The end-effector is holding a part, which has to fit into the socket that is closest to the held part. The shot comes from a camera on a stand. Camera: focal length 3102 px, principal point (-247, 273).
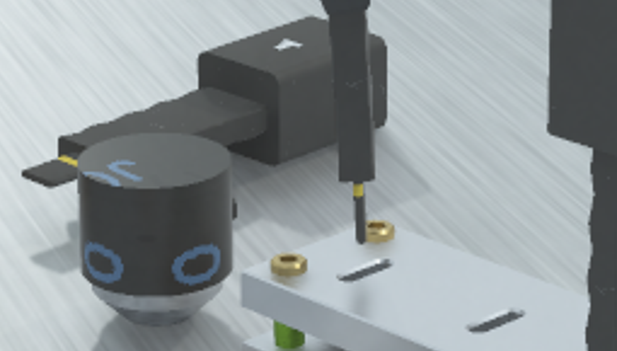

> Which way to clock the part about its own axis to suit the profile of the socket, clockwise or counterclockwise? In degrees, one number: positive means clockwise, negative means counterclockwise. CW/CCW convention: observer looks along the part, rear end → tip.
+45

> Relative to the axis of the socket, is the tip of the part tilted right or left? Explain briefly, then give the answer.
Tip at (361, 232)
30 mm back along its center line: (351, 61)
If it were straight, that would be at (361, 57)
The difference has a component of 10.5 px left
At about 6.41 px/mm, that's 10.5 / 6.41 = 1.6 mm
Its rear end leans asin(1.6 / 30) = 3° that way, so its tip points right
Answer: right

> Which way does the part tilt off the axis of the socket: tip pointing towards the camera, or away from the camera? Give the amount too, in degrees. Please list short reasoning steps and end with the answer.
If it were straight, the part would be seen about 67° from end-on
It's seen about 65° from end-on
Its rear end leans 67 - 65 = 2° towards the camera, so its tip points away from the camera
Answer: away, 2 deg

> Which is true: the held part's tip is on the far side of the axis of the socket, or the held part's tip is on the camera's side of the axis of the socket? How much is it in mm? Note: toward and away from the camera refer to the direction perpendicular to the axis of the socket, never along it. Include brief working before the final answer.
Tip at (361, 232), socket at (365, 270)
Gap along the axis ≈ 5.5 mm
Pushed straight in, it lands at (361, 263)
Its miss has a component of 6.9 px away from the camera
Scale that way ≈ 2.42 px/mm
Offset = 6.9 / 2.42 = 2.9 mm
Answer: far side, 2.9 mm

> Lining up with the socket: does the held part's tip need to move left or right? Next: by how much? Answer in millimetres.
right, 0.6 mm

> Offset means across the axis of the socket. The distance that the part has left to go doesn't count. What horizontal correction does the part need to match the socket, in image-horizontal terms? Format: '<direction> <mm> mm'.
right 0.6 mm

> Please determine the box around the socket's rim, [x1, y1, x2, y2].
[339, 260, 391, 280]

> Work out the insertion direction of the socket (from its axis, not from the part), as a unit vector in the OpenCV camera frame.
[0.08, 0.92, 0.39]

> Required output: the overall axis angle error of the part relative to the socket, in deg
4 deg
